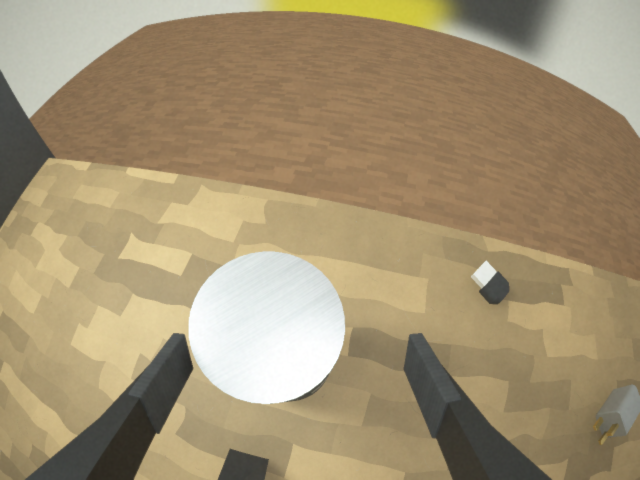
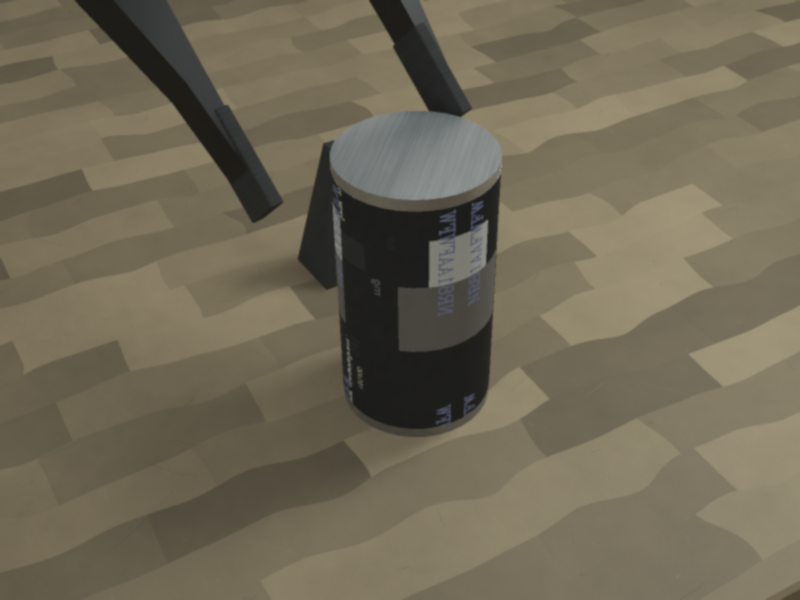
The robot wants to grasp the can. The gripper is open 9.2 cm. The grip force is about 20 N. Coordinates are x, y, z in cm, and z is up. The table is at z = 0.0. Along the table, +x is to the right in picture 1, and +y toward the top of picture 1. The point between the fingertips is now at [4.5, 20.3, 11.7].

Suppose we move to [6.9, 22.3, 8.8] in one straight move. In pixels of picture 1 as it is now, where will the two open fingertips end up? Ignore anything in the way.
[258, 328] and [429, 322]

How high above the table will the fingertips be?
8.8 cm

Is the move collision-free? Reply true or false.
false

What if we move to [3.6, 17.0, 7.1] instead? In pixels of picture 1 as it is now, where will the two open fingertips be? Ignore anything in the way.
[203, 420] and [369, 424]

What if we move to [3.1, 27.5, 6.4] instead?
[217, 259] and [352, 258]

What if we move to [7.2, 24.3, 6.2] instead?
[272, 308] and [415, 304]

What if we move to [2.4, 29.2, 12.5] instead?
[182, 183] and [348, 177]
